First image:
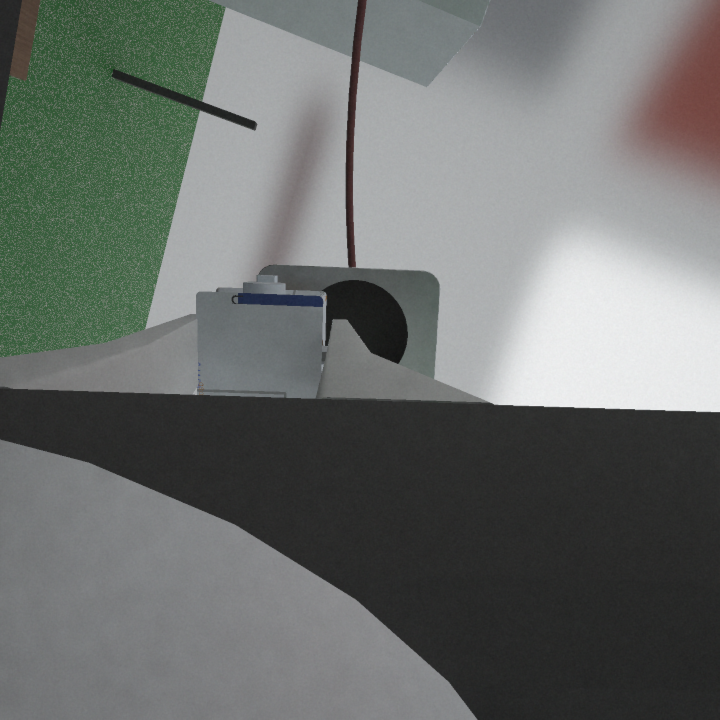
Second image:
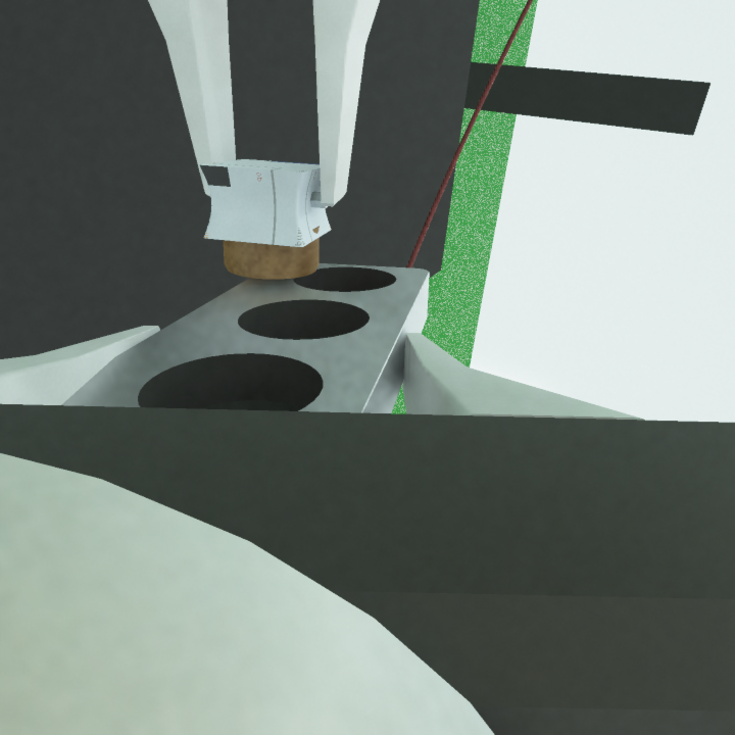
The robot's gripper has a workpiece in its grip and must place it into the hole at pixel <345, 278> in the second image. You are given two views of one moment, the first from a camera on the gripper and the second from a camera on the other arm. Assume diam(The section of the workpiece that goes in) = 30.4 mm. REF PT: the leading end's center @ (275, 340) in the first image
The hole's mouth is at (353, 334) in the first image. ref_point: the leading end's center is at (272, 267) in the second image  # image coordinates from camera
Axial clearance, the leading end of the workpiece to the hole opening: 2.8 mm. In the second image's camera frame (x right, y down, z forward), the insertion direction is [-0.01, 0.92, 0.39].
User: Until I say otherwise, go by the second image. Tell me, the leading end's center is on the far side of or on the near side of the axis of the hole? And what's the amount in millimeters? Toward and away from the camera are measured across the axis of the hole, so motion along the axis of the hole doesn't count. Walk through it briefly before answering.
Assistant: Leading end at (272, 267), hole at (345, 278)
Gap along the axis ≈ 2.8 mm
Pushed straight in, it lands at (272, 276)
Its miss has a component of 3.4 px to the far side
Scale that way ≈ 0.72 px/mm
Offset = 3.4 / 0.72 = 4.7 mm
=> Far side, 4.7 mm
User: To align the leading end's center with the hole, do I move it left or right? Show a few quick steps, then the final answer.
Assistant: Leading end at (272, 267), hole at (345, 278)
Gap along the axis ≈ 2.8 mm
Pushed straight in, it lands at (272, 276)
Its miss has a component of 72.2 px left
Scale that way ≈ 3.07 px/mm
Offset = 72.2 / 3.07 = 23.5 mm
=> Right
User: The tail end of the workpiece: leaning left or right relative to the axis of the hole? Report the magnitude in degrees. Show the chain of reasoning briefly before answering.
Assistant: Leading end at (272, 267)
30 mm back along its center line: (270, 170)
If it were straight, that would be at (266, 170)
The difference has a component of 4.0 px right
At about 3.31 px/mm, that's 4.0 / 3.31 = 1.2 mm
Its tail end leans asin(1.2 / 30) = 2° that way, so its leading end points left
=> Right, 2 deg
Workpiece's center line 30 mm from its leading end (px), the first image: (260, 357)
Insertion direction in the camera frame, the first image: [0.02, -0.17, 0.99]
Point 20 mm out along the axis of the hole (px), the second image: (344, 215)
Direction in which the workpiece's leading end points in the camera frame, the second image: [-0.05, 0.92, 0.40]
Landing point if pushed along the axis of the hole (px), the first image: (277, 339)
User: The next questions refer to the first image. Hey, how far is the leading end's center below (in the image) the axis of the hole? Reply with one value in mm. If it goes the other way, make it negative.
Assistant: 1.7
